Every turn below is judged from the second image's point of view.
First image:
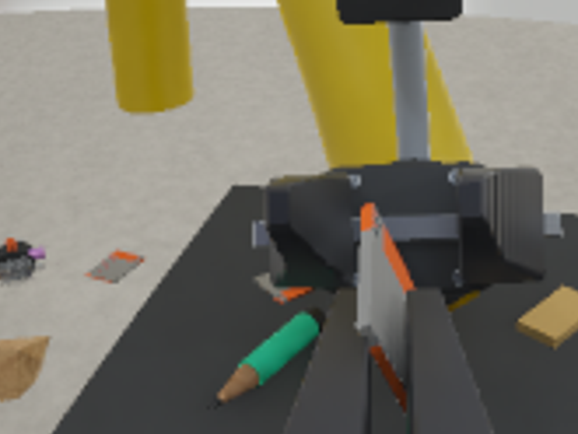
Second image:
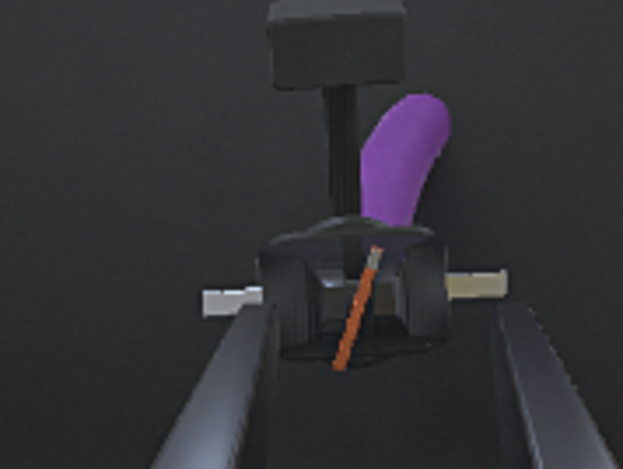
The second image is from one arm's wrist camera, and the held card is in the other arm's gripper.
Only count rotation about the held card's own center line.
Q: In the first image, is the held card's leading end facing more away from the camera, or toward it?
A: away
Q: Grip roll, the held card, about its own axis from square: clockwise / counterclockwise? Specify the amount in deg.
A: clockwise, 22°
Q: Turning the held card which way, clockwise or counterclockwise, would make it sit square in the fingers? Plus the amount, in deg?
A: counterclockwise, 22°
